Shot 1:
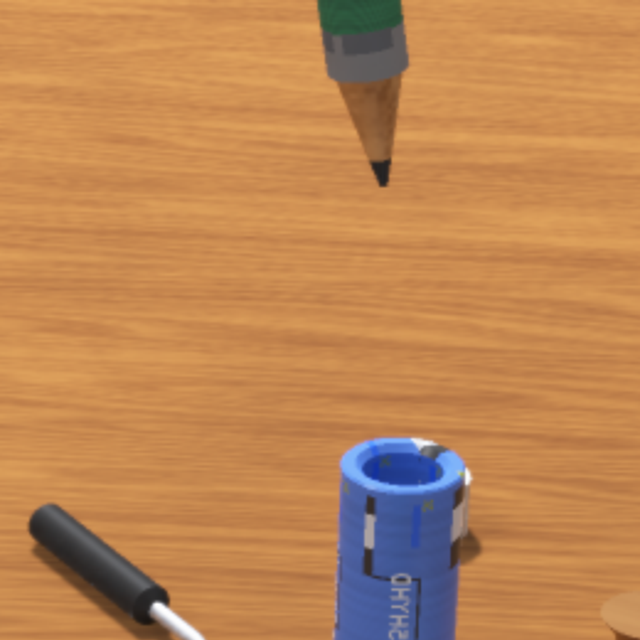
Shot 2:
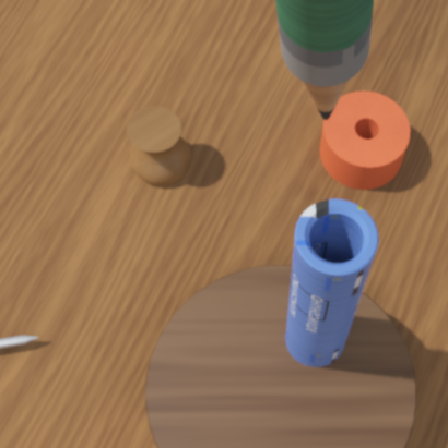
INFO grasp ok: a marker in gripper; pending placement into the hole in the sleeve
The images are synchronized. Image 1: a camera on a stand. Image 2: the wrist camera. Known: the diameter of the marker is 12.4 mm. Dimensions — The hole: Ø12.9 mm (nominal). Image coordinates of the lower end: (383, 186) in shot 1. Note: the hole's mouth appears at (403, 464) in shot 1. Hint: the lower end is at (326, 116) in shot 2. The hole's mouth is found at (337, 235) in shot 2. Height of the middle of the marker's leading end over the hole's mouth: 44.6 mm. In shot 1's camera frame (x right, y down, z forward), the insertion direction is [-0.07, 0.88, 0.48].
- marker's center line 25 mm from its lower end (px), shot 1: (362, 28)
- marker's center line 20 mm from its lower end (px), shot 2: (325, 38)
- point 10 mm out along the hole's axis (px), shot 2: (341, 213)
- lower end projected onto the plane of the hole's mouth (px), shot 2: (308, 245)
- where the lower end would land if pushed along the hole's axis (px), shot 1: (371, 448)
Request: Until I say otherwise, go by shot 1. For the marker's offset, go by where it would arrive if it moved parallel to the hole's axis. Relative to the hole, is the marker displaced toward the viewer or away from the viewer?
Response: Away from the viewer
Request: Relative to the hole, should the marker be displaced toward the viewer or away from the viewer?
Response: Toward the viewer
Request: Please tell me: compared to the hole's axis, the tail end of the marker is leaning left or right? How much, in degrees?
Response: left, 10°
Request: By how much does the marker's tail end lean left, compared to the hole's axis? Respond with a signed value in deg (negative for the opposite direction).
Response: 10
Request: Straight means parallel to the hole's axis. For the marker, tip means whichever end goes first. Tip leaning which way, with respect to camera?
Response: Toward the camera.
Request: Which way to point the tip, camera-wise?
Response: Away from the camera.
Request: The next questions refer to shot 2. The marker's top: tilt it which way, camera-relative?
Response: Away from the camera.
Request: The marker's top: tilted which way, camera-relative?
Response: Toward the camera.
